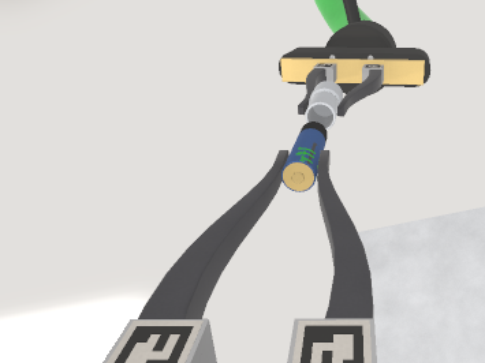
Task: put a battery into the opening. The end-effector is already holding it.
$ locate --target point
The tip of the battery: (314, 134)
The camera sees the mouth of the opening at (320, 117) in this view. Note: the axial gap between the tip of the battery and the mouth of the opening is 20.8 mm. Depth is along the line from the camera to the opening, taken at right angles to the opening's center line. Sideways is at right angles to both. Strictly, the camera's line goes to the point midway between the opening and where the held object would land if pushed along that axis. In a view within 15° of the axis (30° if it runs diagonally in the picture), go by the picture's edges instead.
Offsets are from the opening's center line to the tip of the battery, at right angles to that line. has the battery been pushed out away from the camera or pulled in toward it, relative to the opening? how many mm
pushed out away from the camera, 2.9 mm

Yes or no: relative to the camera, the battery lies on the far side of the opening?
Yes

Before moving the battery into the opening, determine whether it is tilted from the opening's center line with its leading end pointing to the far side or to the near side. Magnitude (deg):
0 degrees
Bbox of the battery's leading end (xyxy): [300, 121, 327, 146]
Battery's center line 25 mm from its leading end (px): (307, 152)
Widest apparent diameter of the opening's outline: 26 px
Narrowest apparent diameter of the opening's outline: 25 px
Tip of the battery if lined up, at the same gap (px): (315, 129)
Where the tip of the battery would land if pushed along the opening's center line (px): (318, 121)
